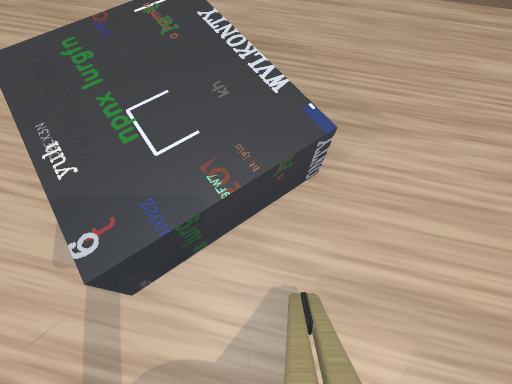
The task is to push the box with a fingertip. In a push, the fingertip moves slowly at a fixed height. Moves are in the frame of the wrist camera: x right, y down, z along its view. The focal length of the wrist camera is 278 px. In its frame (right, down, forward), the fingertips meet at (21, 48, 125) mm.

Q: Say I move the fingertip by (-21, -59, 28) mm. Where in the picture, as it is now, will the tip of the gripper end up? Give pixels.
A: (255, 171)

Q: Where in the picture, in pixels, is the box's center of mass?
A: (162, 117)

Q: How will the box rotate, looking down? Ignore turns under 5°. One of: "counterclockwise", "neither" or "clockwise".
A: counterclockwise

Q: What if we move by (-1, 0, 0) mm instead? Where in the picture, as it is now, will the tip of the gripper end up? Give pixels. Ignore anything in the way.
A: (300, 297)

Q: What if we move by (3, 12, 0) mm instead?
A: (308, 323)

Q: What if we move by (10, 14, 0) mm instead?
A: (324, 329)
